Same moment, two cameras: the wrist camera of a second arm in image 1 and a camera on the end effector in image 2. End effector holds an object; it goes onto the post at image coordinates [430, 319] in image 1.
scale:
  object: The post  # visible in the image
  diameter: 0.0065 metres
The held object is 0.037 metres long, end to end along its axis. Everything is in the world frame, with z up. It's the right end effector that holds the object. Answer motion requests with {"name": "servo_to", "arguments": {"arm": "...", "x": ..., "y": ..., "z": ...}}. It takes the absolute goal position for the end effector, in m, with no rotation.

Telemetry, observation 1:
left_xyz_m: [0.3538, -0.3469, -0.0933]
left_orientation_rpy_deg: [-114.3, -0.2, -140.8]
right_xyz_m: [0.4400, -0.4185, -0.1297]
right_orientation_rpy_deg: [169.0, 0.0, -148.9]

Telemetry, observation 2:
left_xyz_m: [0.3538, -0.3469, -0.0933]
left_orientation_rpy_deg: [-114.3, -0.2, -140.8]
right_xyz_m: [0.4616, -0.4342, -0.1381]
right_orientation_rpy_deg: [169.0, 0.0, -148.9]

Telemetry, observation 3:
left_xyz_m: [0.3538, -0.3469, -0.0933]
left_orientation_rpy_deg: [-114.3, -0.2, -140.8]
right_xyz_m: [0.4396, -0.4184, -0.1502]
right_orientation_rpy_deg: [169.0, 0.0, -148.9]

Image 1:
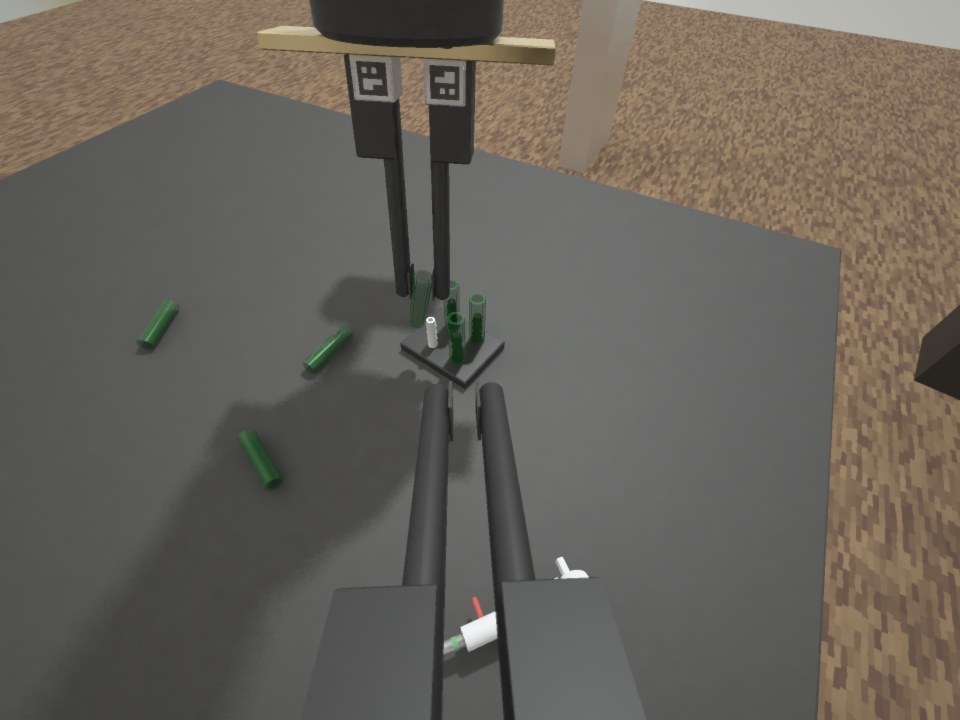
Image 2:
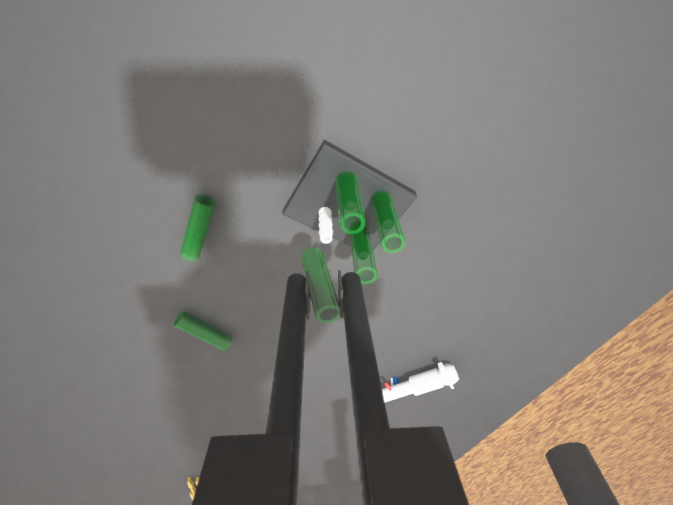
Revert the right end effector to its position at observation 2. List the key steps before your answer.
Now at [0.4396, -0.4184, -0.1502]
Move by [0.0220, -0.0158, 0.0121]
x: 0.4396 + 0.0220 = 0.4616
y: -0.4184 - 0.0158 = -0.4342
z: -0.1502 + 0.0121 = -0.1381
Answer: {"name": "servo_to", "arguments": {"arm": "right", "x": 0.4616, "y": -0.4342, "z": -0.1381}}
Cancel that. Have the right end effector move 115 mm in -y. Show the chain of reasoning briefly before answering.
Now at [0.4396, -0.4184, -0.1502]
Move by [0.0000, -0.1150, 0.0000]
x: 0.4396 + 0.0000 = 0.4396
y: -0.4184 - 0.1150 = -0.5334
z: -0.1502 + 0.0000 = -0.1502
Answer: {"name": "servo_to", "arguments": {"arm": "right", "x": 0.4396, "y": -0.5334, "z": -0.1502}}
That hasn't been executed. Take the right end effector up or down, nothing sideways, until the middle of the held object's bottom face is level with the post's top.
{"name": "servo_to", "arguments": {"arm": "right", "x": 0.4396, "y": -0.4184, "z": -0.1542}}
